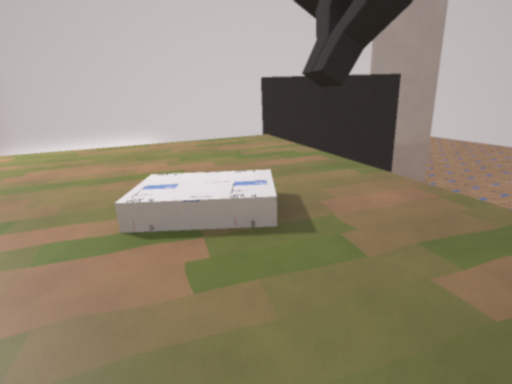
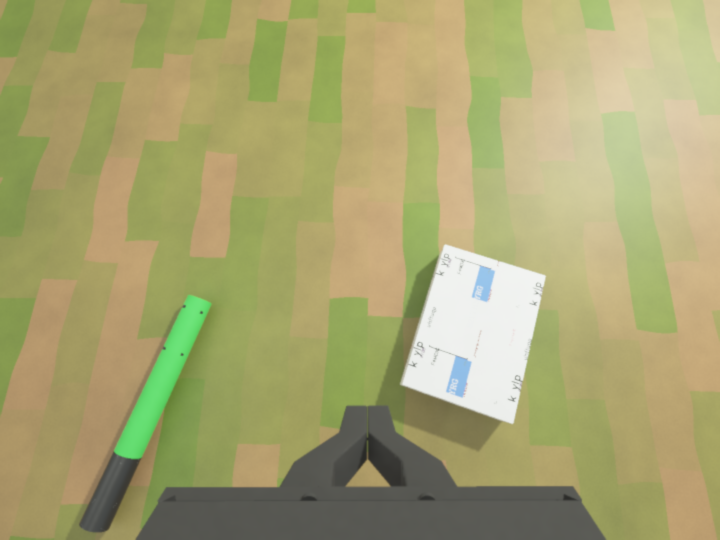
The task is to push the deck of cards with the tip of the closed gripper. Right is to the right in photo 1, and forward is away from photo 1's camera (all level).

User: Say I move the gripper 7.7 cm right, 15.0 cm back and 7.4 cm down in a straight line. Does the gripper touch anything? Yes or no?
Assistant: Yes
